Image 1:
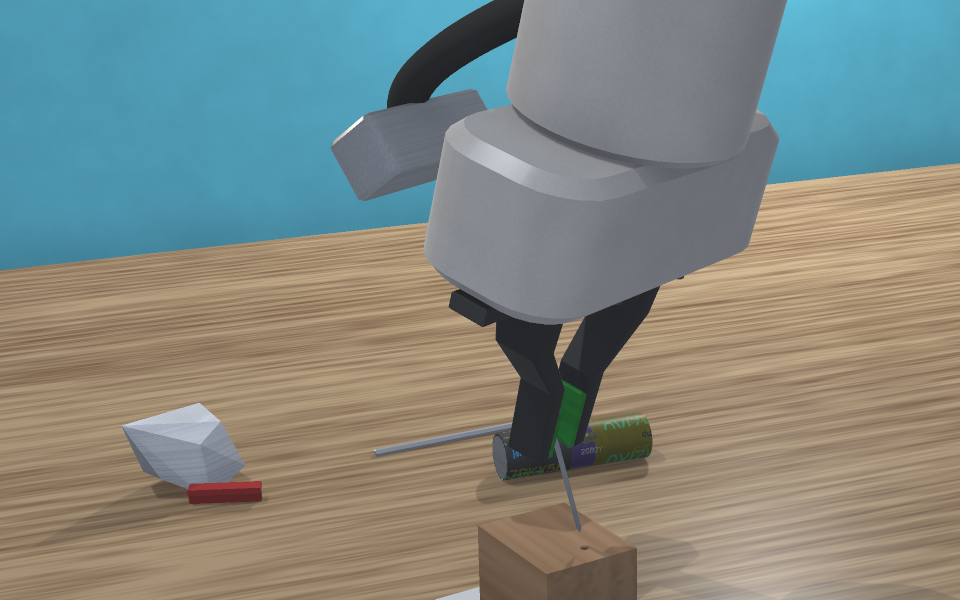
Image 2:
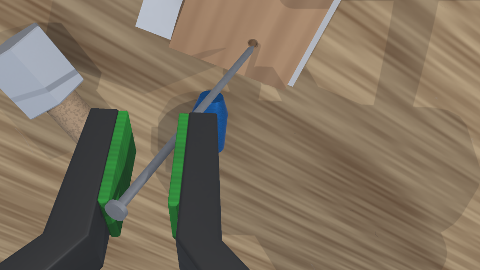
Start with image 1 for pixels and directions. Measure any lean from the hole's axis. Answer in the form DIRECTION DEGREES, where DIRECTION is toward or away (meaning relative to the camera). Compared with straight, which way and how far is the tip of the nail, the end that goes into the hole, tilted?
away 19
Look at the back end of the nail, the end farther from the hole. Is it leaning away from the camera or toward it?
Toward it
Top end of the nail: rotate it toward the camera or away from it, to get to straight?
Away
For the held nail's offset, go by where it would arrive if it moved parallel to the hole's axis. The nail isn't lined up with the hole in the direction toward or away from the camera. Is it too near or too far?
Too far
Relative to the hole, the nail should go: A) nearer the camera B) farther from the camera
A
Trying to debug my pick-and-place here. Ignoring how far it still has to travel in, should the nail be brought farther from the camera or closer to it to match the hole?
Closer
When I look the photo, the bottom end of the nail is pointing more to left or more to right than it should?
right
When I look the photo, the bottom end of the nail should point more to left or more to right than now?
left
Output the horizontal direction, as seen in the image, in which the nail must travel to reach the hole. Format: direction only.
right
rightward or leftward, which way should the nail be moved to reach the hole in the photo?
rightward
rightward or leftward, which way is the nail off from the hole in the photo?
leftward
